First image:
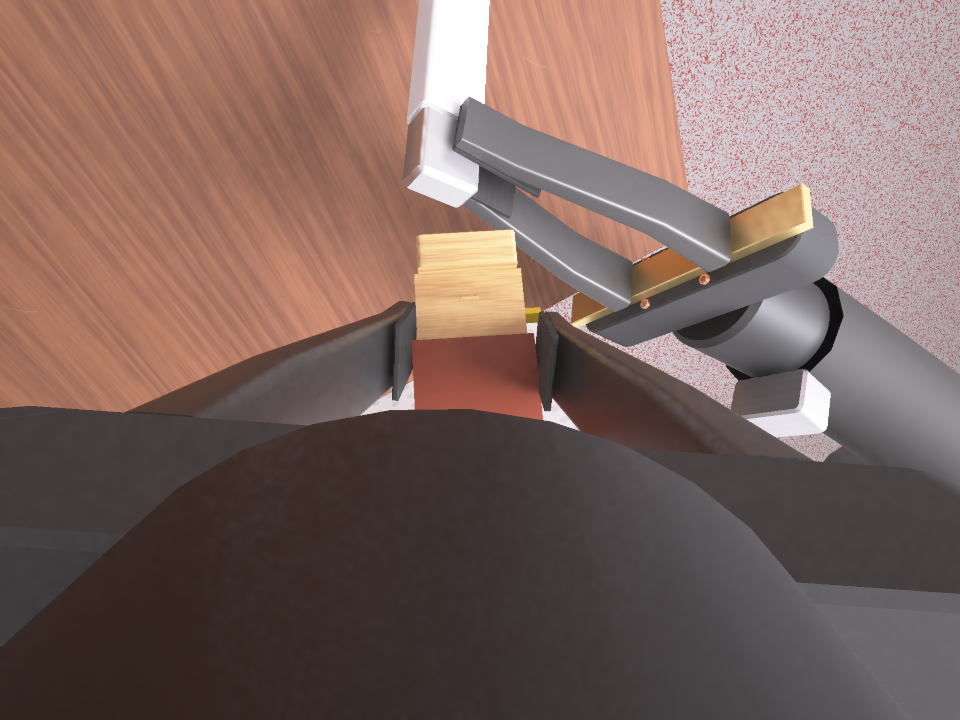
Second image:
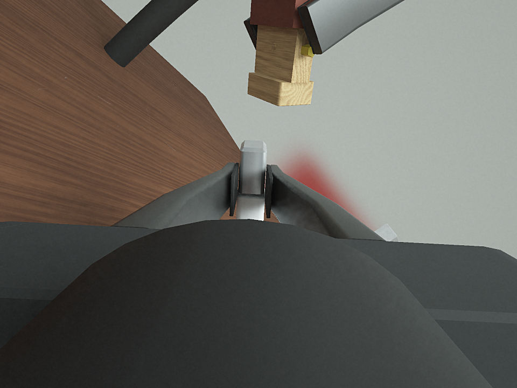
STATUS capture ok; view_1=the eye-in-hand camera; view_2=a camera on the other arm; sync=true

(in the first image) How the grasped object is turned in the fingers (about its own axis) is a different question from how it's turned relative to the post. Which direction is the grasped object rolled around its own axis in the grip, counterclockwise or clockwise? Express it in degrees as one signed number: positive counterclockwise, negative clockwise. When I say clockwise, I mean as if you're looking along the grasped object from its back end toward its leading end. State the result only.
0

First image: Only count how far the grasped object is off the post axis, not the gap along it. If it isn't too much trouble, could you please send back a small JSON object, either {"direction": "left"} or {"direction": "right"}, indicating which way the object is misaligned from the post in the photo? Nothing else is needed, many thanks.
{"direction": "right"}

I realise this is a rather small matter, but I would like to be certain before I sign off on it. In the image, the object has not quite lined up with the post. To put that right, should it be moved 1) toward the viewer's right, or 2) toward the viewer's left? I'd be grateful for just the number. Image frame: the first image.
2

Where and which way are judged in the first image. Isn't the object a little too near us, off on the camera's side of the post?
Yes

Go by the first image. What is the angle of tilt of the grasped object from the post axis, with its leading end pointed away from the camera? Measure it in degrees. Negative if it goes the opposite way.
-2

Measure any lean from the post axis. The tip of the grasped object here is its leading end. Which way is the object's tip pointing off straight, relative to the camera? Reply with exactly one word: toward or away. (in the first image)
toward

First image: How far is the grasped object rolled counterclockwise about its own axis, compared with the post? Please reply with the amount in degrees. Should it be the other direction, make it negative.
+32

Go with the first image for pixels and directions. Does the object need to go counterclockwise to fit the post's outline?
No

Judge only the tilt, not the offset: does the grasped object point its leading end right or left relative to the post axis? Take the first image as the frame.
left
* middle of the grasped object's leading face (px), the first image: (465, 247)
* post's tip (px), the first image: (439, 191)
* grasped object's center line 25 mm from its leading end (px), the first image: (470, 316)
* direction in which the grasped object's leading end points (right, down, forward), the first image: [-0.07, -0.95, 0.29]
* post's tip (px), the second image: (253, 143)
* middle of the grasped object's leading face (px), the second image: (277, 98)
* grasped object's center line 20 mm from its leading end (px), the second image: (282, 59)
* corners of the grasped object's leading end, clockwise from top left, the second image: (246, 93), (277, 92), (311, 104), (278, 106)
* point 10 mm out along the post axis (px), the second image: (254, 126)
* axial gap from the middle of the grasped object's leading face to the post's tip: 26 mm
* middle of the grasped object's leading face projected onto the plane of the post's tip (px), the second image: (274, 146)
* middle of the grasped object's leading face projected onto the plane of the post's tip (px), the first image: (469, 180)
